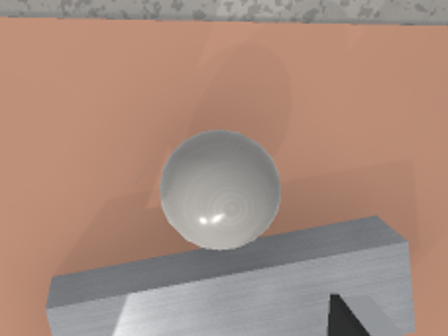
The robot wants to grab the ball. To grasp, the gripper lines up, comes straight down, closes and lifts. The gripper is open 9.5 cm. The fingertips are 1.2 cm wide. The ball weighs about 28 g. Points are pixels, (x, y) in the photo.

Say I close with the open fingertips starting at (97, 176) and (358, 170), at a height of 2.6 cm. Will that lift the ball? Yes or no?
Yes
